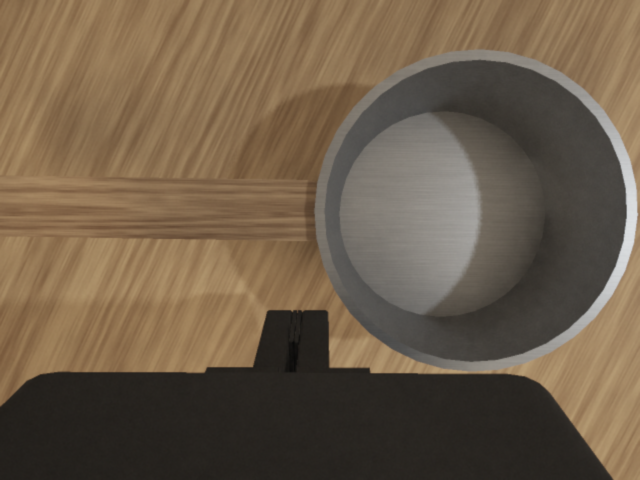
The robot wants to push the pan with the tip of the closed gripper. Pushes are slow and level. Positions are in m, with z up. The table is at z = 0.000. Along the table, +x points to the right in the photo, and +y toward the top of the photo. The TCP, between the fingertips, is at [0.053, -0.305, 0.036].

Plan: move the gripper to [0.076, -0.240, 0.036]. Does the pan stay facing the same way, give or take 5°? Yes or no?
No
